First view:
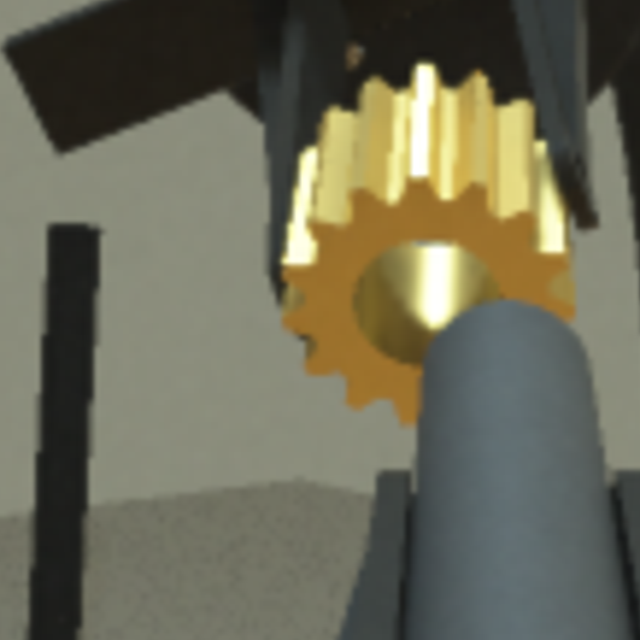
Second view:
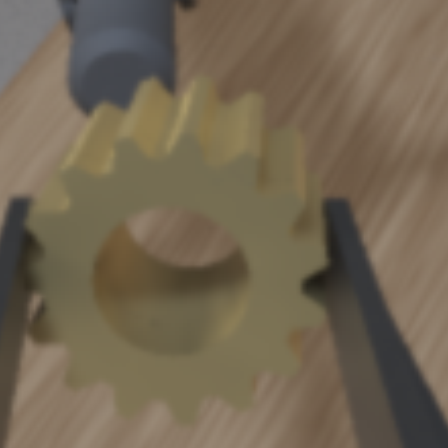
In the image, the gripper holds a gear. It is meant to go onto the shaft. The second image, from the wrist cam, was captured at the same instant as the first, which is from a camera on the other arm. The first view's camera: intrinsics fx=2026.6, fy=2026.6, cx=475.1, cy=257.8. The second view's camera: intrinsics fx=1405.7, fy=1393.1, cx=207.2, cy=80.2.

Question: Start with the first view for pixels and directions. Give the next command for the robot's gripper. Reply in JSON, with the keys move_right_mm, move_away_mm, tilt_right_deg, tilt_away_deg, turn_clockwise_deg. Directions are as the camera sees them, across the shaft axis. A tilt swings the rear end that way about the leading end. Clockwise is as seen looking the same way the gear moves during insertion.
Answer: {"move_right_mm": 6.9, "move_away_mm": -3.7, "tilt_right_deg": 0, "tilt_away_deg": 13, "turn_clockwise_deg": 0}
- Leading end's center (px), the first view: (427, 305)
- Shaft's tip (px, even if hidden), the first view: (505, 372)
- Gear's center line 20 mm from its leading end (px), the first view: (433, 203)
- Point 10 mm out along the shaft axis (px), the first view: (504, 331)
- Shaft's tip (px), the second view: (121, 85)
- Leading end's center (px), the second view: (189, 203)
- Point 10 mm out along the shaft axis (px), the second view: (119, 122)
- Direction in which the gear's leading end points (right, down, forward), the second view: [0.06, -0.22, 0.97]
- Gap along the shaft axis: 27.6 mm
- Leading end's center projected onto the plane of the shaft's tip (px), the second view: (185, 91)
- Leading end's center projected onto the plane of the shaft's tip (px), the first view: (419, 413)
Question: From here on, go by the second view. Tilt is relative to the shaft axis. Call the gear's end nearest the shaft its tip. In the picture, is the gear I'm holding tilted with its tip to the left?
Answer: No
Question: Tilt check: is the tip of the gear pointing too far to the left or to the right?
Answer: right
